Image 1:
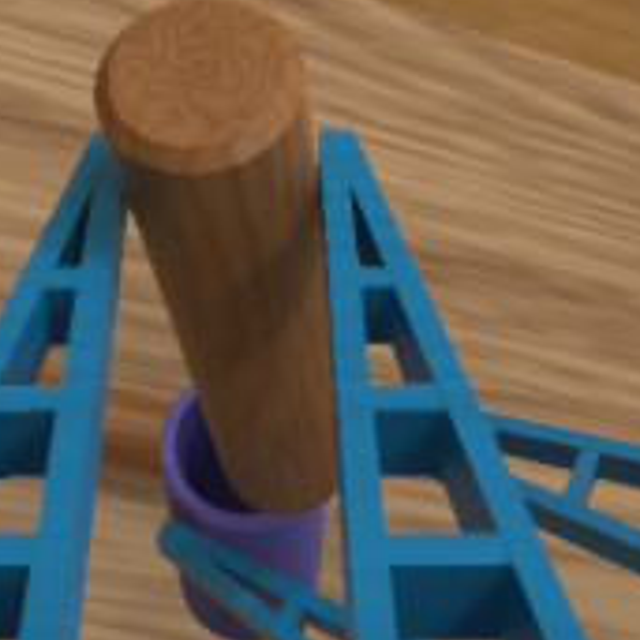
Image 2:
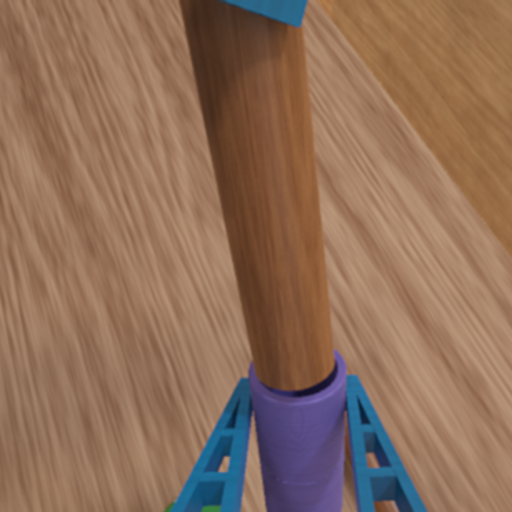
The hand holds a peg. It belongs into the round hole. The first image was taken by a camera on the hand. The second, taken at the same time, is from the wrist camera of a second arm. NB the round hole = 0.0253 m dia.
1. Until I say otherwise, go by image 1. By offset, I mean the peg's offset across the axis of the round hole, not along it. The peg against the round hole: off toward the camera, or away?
toward the camera
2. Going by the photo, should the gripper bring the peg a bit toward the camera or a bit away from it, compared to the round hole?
A bit away from the camera, 4.4 mm.
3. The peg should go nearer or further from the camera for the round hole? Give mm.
Further, 4.4 mm.
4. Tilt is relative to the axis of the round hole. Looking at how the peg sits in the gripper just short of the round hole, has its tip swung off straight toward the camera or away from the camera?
Its tip has swung 2° away from the camera.
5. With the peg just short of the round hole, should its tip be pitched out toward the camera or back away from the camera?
Out toward the camera
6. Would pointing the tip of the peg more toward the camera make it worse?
No
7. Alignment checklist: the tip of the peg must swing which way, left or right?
left
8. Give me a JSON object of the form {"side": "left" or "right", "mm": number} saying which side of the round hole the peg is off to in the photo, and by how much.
{"side": "right", "mm": 7.6}
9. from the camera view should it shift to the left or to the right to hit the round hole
to the left
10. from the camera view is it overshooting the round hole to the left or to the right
to the right
